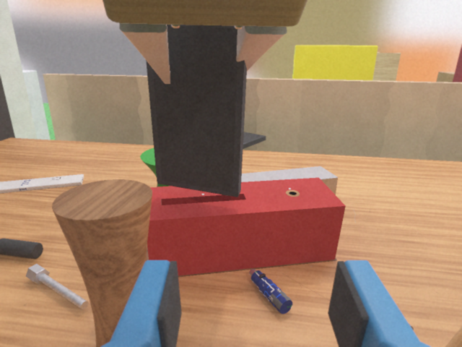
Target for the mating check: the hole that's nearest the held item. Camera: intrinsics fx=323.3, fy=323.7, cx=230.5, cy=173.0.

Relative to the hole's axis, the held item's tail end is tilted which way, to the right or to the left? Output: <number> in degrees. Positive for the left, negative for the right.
0

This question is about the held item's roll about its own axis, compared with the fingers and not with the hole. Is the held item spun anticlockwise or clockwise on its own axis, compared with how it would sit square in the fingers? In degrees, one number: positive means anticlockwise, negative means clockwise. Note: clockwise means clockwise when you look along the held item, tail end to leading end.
-25

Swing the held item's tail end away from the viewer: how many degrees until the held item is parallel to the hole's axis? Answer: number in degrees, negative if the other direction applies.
3

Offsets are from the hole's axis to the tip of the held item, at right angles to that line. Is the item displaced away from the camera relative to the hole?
No

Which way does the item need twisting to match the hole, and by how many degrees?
Counterclockwise, 25°

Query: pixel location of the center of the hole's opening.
x=203, y=199

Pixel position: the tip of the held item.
x=198, y=188

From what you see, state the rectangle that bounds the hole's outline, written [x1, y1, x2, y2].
[160, 193, 246, 205]

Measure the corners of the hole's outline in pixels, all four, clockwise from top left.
x=161, y=198, x=243, y=193, x=246, y=199, x=160, y=205

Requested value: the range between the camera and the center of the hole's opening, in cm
28.5 cm

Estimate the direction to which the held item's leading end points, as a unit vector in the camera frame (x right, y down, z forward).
[-0.03, 0.88, 0.47]

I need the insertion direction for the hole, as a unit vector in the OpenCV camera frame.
[-0.02, 0.90, 0.43]

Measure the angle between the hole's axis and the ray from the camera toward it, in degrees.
60°

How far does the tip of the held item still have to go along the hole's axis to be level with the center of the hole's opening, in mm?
13 mm

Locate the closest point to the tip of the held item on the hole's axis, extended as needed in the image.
x=203, y=186

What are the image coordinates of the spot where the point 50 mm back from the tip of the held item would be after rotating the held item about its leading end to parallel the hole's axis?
x=196, y=131

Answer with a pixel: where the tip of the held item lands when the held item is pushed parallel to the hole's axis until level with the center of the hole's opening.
x=198, y=201
